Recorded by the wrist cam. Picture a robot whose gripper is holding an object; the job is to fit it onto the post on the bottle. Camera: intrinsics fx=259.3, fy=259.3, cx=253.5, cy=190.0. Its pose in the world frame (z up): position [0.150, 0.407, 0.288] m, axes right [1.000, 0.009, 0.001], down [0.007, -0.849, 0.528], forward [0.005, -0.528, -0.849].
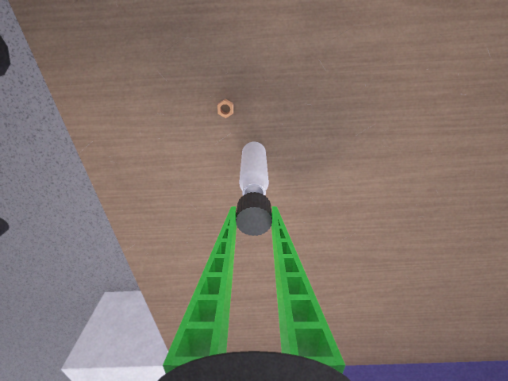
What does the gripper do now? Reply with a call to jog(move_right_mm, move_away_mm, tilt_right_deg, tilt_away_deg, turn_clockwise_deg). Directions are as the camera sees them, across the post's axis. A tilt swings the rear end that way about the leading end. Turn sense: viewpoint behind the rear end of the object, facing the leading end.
jog(0.0, 0.4, 0, 0, 0)
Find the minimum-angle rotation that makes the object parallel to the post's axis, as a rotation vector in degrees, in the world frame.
[0, 0, 0]
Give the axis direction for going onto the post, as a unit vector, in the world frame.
[0.00, 0.00, -1.00]
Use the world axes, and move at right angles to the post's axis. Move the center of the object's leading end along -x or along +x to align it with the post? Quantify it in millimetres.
0 mm
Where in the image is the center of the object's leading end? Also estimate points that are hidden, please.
(254, 206)
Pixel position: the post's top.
(254, 193)
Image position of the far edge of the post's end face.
(254, 202)
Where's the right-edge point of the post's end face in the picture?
(265, 193)
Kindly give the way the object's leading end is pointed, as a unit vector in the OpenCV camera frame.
[0.00, -0.53, 0.85]
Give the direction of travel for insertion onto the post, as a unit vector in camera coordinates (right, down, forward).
[0.00, -0.53, 0.85]
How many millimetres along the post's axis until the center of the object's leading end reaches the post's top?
20 mm
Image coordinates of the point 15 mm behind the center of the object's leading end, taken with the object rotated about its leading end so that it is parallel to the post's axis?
(254, 217)
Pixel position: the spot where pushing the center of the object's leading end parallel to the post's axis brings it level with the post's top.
(254, 193)
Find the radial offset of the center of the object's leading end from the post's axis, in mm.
0
